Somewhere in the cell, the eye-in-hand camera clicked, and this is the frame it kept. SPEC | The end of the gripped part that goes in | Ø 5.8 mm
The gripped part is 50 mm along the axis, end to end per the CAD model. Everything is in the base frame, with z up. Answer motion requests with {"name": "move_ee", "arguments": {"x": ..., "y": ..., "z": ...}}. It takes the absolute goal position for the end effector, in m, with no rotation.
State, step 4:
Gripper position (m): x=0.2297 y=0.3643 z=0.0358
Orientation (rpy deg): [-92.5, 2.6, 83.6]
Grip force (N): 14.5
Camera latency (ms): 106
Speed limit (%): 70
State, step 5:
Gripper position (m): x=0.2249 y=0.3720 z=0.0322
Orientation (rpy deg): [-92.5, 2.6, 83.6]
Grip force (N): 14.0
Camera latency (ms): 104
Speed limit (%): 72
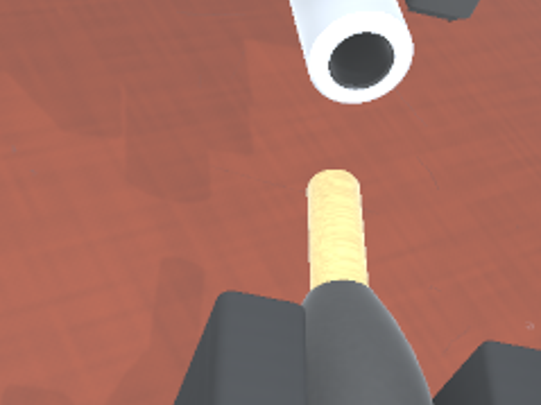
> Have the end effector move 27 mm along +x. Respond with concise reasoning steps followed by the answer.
Now at x=0.2249 y=0.3720 z=0.0322
Move by x=0.0270 y=0.0000 z=0.0000
x: 0.2249 + 0.0270 = 0.2519
y: 0.3720 + 0.0000 = 0.3720
z: 0.0322 + 0.0000 = 0.0322
So: {"name": "move_ee", "arguments": {"x": 0.2519, "y": 0.3720, "z": 0.0322}}

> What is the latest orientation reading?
[-92.5, 2.6, 83.6]
